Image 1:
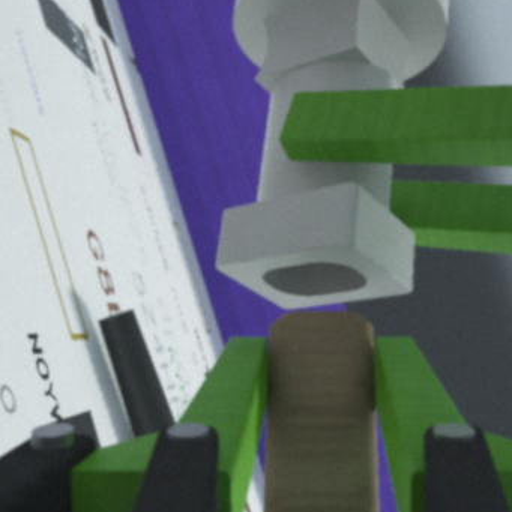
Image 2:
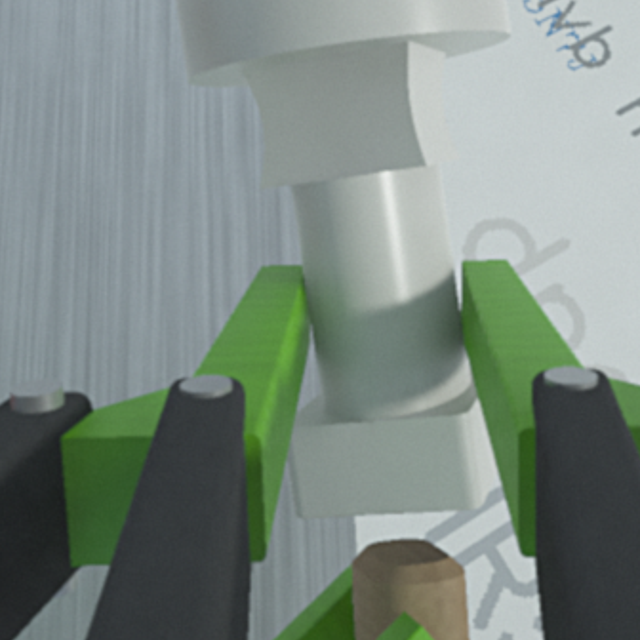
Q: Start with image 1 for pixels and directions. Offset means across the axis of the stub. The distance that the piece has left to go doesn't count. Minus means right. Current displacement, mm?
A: 1.3 mm
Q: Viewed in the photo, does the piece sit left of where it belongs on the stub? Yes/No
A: Yes
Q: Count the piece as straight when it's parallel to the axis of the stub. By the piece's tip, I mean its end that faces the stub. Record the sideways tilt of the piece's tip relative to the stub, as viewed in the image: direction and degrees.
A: Left, 5.1°
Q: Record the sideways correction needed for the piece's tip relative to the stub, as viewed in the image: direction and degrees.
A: Right, 5.1°
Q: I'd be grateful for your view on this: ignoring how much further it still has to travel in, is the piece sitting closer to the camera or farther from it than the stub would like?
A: farther
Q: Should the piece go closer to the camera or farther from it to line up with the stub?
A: Closer
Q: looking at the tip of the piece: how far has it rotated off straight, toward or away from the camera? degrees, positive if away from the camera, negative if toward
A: +6.6°
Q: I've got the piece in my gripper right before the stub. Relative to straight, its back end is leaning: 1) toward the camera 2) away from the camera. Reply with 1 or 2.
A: 1
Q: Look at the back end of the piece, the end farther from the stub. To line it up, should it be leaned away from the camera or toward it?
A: Away
